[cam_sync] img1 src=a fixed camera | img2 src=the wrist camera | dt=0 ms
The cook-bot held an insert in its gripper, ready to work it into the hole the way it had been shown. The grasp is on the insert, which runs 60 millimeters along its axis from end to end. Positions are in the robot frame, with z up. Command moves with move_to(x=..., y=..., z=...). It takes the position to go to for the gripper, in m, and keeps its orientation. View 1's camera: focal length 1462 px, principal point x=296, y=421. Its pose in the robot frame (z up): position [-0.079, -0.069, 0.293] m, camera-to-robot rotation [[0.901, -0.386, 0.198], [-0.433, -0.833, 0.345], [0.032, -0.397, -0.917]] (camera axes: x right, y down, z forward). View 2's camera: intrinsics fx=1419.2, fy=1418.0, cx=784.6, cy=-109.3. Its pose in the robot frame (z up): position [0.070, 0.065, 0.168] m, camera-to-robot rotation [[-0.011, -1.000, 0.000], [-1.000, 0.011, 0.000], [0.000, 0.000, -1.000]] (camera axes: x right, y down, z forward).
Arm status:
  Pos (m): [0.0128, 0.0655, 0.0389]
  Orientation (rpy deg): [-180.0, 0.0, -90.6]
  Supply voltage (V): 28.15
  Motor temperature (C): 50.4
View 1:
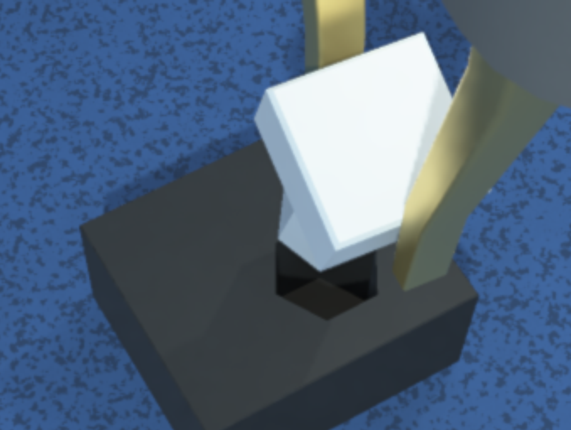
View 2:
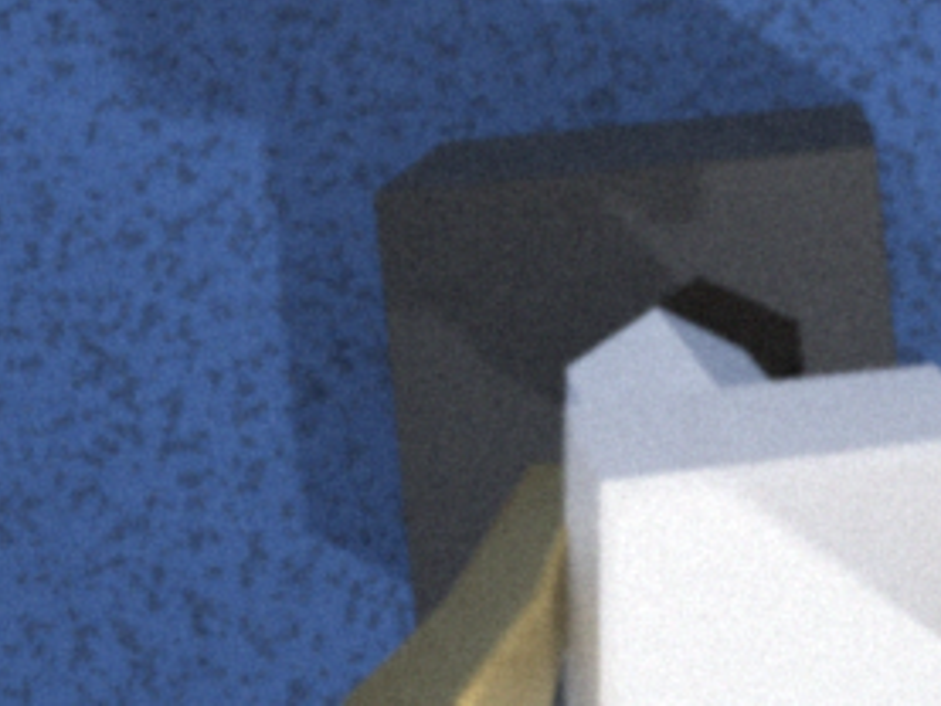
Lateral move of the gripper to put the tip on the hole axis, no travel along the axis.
move_to(x=0.0112, y=0.0599, z=0.0389)
